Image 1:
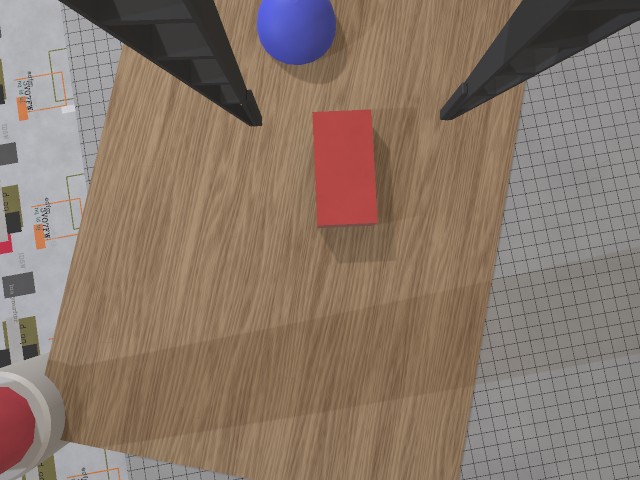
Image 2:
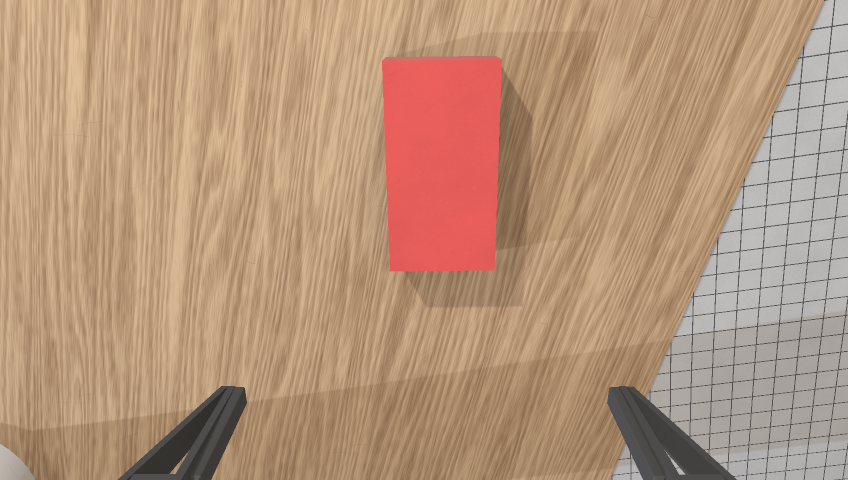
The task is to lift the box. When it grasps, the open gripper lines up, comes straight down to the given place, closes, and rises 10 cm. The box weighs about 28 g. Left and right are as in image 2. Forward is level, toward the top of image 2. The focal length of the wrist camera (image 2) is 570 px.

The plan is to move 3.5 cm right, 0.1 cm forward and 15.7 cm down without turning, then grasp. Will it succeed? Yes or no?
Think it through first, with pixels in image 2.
Open fingertips: (414, 191) and (583, 191)
Their height above the table: 0.8 cm
Way in: a finger hits the box at (409, 197).
Answer: No
